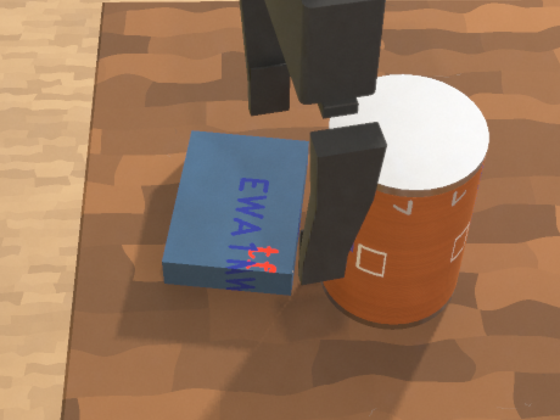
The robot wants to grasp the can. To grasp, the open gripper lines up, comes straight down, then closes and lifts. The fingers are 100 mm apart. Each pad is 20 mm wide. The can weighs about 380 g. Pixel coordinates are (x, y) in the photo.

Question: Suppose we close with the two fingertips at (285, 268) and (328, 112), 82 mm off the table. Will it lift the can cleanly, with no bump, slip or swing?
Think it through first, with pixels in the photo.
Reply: Way in: clear.
The fingers overlap it by 28 mm from their tips.
They only catch its edge, so the first finger pushes it aside.
Answer: No.
